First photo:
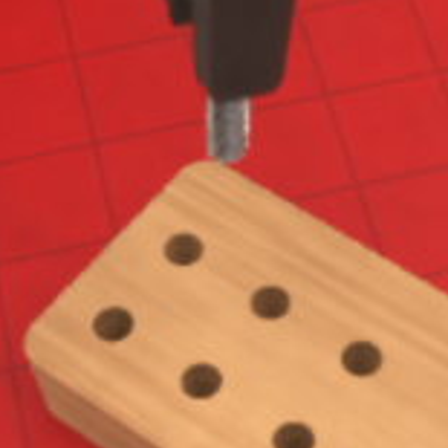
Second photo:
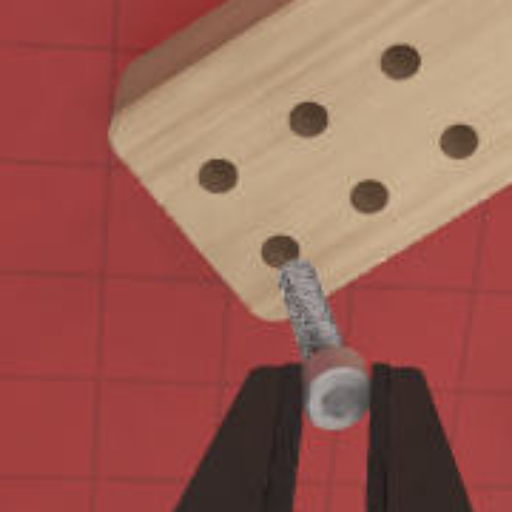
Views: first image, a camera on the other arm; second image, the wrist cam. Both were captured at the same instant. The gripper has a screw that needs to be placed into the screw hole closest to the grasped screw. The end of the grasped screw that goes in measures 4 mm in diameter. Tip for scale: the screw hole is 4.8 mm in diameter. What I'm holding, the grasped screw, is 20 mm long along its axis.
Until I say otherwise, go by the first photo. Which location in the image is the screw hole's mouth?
[270, 302]
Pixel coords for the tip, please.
[225, 146]
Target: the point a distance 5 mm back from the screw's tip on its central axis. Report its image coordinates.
[227, 117]
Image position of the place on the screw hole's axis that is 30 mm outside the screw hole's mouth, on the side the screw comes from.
[256, 124]
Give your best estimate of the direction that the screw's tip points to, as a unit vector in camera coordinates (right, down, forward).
[-0.10, 0.30, 0.95]
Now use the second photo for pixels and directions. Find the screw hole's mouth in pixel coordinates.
[308, 119]
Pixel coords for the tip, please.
[296, 275]
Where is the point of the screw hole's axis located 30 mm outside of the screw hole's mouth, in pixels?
[312, 272]
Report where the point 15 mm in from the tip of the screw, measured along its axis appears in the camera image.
[327, 365]
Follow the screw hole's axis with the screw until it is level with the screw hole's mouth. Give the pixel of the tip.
[295, 141]
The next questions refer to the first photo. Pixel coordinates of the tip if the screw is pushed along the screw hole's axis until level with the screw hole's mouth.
[242, 299]
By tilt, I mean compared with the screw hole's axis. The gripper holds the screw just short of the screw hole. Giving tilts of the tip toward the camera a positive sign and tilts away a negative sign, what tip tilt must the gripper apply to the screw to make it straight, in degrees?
+9.2°
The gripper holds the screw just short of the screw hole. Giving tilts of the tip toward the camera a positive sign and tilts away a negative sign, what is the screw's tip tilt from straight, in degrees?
-9.2°
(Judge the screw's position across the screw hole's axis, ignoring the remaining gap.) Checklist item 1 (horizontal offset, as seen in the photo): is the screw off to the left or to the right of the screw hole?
Left
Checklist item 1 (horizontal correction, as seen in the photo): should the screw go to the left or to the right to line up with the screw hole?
Right
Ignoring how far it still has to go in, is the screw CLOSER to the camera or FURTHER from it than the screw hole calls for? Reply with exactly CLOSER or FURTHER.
FURTHER
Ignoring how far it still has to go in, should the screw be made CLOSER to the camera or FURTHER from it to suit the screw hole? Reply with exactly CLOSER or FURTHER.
CLOSER
